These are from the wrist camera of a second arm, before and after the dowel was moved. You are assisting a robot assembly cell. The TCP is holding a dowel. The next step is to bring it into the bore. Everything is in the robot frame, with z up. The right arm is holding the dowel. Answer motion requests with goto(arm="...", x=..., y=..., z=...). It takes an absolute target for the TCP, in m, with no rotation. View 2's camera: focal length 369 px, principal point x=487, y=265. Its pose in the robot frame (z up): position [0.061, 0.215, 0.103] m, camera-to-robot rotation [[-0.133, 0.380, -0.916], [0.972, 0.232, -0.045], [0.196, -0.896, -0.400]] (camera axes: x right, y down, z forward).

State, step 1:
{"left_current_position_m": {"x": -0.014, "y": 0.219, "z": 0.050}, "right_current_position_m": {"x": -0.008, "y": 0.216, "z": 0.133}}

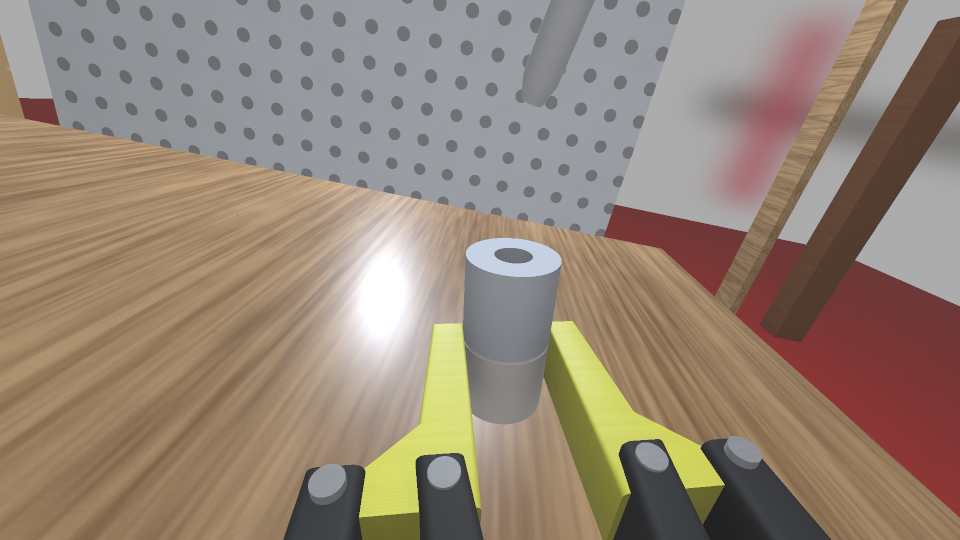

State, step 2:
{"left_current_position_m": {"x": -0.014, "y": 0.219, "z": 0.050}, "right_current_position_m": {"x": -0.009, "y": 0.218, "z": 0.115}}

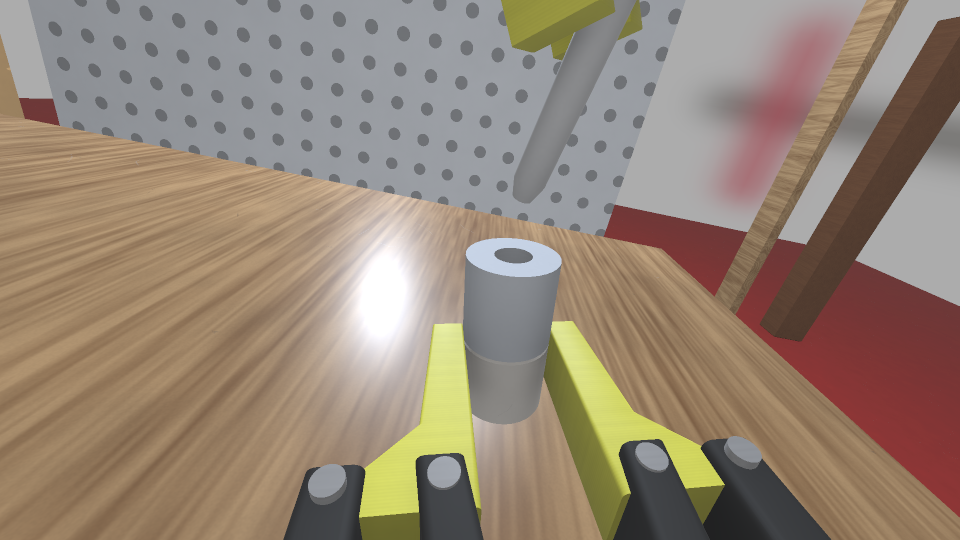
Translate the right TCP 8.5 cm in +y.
goto(arm="right", x=-0.009, y=0.303, z=0.115)
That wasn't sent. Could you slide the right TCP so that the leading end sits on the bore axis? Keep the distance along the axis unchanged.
goto(arm="right", x=-0.005, y=0.218, z=0.115)
